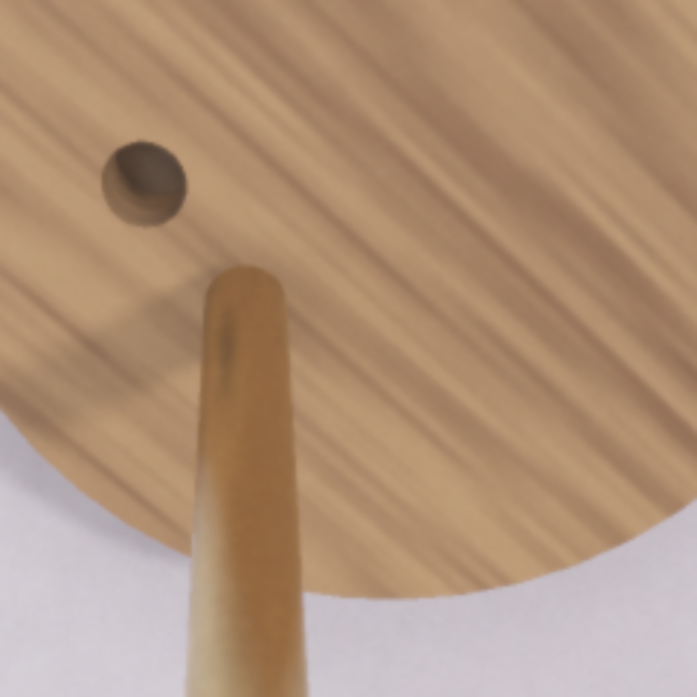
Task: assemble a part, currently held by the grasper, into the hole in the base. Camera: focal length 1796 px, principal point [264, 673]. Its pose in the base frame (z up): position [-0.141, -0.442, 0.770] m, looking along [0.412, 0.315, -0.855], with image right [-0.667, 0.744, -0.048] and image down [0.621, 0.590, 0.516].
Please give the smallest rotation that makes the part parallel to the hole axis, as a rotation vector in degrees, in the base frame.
[3, 1, 0]
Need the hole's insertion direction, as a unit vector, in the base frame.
[0.00, 0.00, -1.00]
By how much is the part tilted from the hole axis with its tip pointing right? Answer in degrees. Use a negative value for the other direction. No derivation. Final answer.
-4
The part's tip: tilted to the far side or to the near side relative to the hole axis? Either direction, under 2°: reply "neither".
neither
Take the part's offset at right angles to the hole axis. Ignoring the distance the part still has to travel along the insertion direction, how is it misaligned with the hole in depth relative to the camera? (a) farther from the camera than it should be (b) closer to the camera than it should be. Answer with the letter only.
a
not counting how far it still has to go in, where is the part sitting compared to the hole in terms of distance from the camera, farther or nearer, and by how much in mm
farther, 7.2 mm
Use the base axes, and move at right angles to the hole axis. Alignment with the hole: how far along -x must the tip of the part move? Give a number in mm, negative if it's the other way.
1.4
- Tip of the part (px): [245, 305]
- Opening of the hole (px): [144, 184]
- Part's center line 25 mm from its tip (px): [245, 422]
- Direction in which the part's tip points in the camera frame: [-0.01, -0.53, 0.85]
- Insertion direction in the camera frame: [0.05, -0.52, 0.86]
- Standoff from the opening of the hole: 2.6 mm
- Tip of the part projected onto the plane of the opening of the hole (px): [247, 295]
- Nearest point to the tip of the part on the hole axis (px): [141, 193]
